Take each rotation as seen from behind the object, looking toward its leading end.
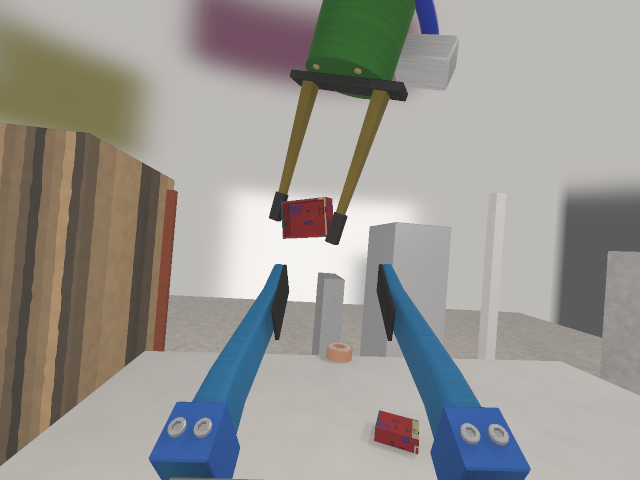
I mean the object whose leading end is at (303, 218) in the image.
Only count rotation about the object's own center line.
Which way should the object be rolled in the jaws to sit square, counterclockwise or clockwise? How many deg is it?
Counterclockwise, 22.3°
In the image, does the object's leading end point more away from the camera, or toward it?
Toward
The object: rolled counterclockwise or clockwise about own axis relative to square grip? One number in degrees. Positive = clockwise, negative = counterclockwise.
22.3
